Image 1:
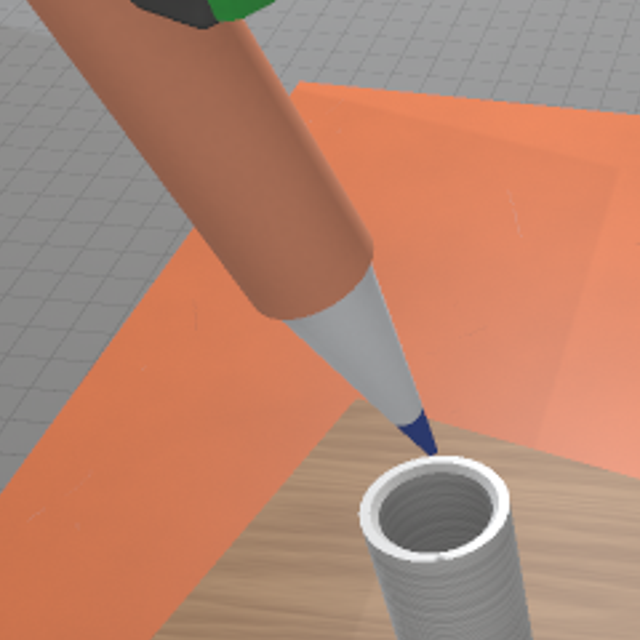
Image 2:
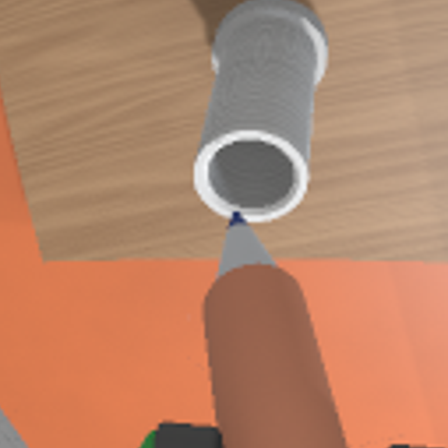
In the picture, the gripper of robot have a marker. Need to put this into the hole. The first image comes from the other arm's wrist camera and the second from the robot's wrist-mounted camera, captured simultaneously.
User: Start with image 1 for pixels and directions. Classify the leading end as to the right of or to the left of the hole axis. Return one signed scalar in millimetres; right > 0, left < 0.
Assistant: 1
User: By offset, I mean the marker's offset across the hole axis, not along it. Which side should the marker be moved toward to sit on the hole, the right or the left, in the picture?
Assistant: left
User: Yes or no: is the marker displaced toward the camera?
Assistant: Yes
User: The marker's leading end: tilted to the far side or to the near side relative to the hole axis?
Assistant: far side
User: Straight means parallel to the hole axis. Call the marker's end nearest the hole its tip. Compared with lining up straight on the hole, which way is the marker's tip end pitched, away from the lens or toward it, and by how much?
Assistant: Away from the lens, 3°
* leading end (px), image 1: (432, 451)
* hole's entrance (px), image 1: (434, 506)
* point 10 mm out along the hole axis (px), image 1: (421, 449)
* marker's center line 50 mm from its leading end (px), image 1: (195, 93)
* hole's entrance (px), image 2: (250, 178)
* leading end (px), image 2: (235, 214)
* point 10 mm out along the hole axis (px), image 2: (245, 213)
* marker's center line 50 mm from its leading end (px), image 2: (271, 395)
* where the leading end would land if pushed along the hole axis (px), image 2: (241, 178)
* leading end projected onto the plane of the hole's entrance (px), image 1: (445, 509)
